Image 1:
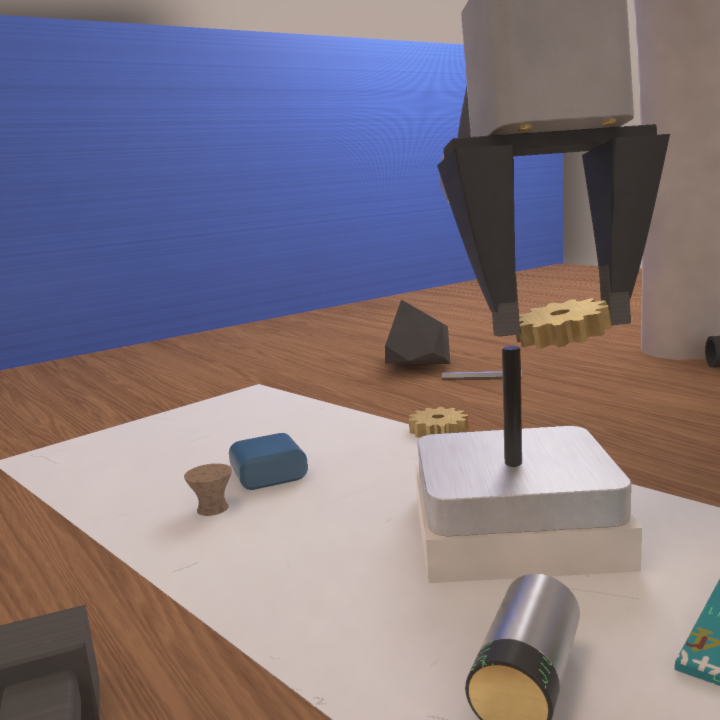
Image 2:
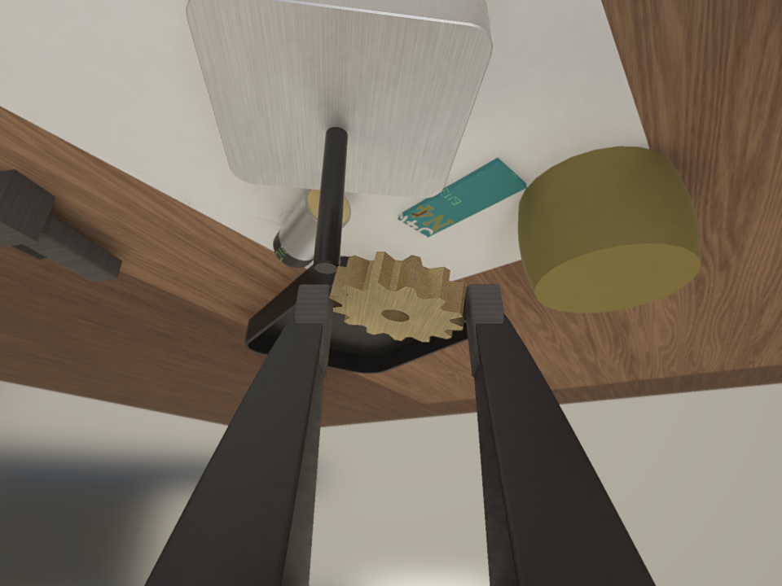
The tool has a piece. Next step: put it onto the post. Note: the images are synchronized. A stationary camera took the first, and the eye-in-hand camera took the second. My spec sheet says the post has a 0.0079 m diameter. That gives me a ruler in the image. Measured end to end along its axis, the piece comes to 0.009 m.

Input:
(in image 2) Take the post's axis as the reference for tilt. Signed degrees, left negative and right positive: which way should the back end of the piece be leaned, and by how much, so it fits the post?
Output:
+10°
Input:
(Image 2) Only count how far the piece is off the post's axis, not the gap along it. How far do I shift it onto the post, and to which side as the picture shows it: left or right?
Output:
22.2 mm to the left
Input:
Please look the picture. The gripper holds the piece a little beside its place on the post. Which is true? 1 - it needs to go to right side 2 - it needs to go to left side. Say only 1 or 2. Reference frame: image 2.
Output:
2
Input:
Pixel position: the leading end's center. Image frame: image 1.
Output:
(563, 333)
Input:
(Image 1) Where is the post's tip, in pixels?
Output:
(511, 347)
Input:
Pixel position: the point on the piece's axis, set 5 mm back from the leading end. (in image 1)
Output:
(561, 321)
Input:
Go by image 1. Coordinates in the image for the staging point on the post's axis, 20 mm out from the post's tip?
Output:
(510, 301)
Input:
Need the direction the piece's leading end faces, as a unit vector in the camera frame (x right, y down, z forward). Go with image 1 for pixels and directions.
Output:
[0.24, 0.94, 0.26]
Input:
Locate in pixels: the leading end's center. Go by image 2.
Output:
(400, 287)
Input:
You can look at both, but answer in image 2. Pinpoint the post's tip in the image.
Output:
(326, 268)
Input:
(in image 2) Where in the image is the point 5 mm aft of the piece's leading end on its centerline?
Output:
(397, 302)
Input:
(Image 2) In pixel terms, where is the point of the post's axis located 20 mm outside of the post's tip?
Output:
(320, 331)
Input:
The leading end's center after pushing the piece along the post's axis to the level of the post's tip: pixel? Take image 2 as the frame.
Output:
(400, 273)
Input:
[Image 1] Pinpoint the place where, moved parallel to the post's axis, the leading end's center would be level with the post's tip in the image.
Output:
(563, 344)
